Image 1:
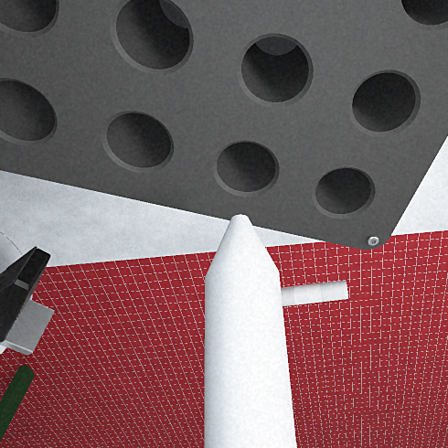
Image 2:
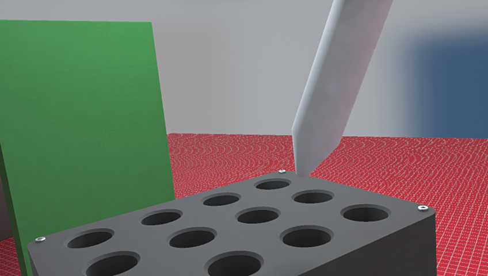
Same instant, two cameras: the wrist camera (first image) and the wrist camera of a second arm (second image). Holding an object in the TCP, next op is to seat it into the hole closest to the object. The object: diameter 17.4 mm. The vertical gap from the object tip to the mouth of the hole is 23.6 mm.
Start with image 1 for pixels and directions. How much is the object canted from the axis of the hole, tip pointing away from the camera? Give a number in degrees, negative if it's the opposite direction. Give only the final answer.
-22

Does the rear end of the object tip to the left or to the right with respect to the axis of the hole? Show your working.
Tip at [239, 218]
30 mm back along its center line: [245, 340]
If it were straight, that would be at [227, 314]
The difference has a component of 22.4 px to the right
At about 4.85 px/mm, that's 22.4 / 4.85 = 4.6 mm
Its rear end leans asin(4.6 / 30) = 9° that way, so its tip points to the left
So: Right
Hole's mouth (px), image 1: [246, 170]
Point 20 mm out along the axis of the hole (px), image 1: [240, 210]
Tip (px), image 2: [301, 175]
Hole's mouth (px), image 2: [306, 235]
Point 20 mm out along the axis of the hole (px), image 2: [302, 184]
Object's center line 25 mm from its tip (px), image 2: [323, 111]
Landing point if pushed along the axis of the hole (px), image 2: [306, 235]
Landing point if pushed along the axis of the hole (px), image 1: [246, 169]
